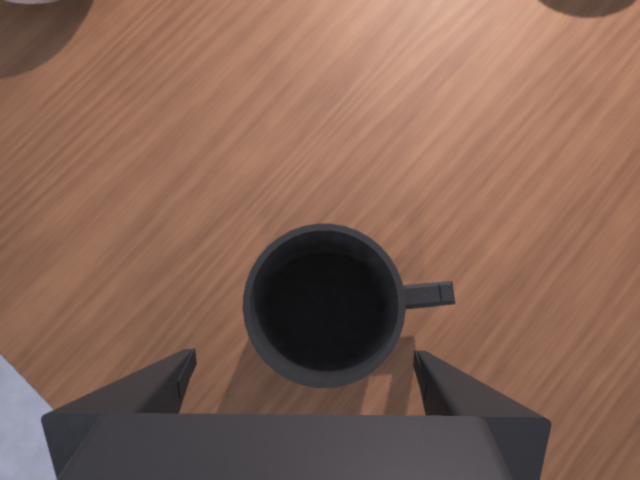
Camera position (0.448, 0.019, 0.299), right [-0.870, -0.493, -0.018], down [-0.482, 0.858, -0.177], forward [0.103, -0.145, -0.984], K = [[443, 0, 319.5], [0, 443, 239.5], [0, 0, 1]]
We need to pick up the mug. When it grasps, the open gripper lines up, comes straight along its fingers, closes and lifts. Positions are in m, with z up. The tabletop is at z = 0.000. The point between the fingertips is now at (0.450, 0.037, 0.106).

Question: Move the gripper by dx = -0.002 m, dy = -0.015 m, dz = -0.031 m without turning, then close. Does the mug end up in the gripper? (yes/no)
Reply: yes

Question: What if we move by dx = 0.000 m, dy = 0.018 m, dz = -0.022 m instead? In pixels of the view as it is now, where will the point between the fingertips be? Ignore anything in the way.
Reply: (288, 386)

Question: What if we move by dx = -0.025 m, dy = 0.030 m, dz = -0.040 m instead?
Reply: (323, 430)

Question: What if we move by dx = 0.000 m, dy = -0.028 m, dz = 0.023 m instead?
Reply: (337, 296)
